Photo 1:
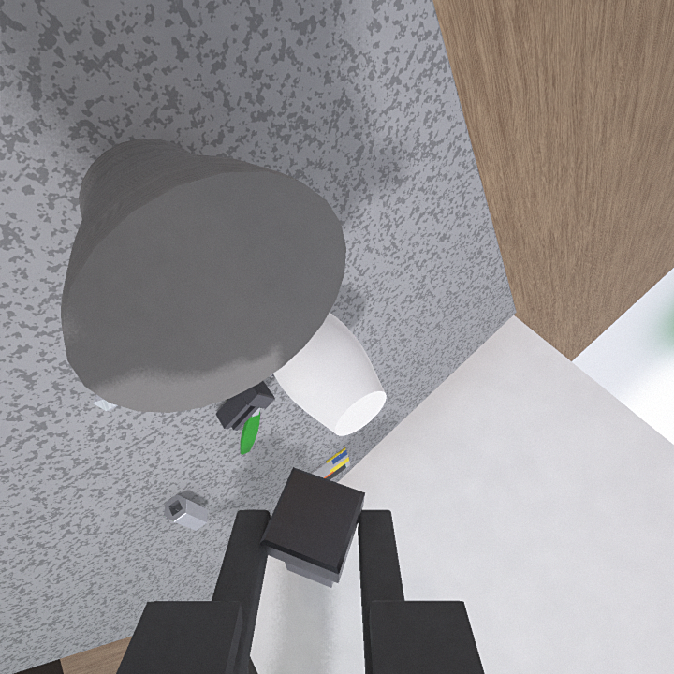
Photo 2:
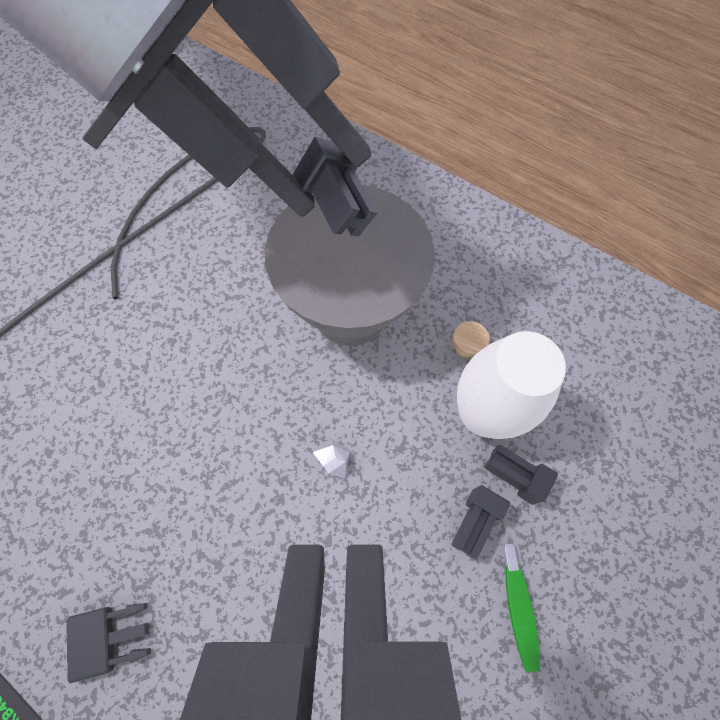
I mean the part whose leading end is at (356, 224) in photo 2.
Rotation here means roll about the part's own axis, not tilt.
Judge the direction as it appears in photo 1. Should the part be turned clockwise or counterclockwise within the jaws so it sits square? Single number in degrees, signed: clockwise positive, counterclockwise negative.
-20
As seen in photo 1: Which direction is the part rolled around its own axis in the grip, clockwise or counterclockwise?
Clockwise
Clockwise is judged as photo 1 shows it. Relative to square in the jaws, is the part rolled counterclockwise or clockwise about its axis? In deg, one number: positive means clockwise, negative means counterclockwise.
+20
